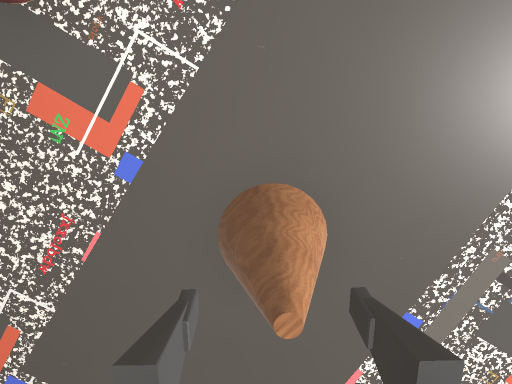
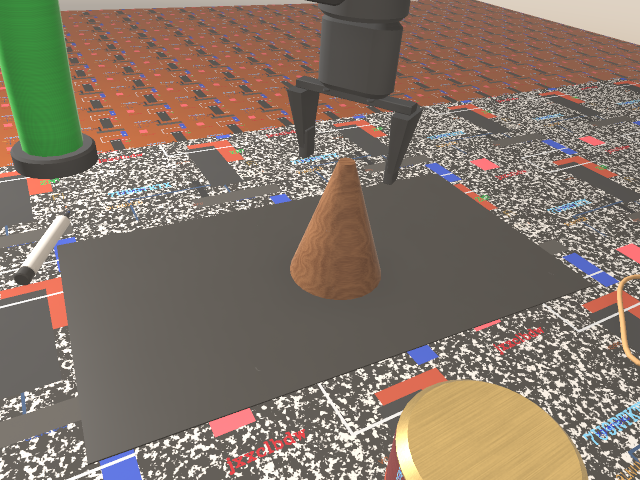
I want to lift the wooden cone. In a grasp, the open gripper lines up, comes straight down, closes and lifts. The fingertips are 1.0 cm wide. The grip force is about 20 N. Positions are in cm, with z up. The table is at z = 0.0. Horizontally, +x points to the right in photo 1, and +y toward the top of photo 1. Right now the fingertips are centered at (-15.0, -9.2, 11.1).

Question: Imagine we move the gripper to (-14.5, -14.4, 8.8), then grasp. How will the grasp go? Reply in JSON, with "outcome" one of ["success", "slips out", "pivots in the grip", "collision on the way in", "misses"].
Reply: {"outcome": "misses"}

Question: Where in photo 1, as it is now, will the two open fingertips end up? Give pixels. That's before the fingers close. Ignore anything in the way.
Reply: (219, 366) and (340, 364)

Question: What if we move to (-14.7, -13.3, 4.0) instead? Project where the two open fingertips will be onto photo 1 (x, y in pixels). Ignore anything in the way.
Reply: (222, 298) and (319, 296)

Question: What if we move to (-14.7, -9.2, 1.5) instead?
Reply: (222, 226) and (315, 225)
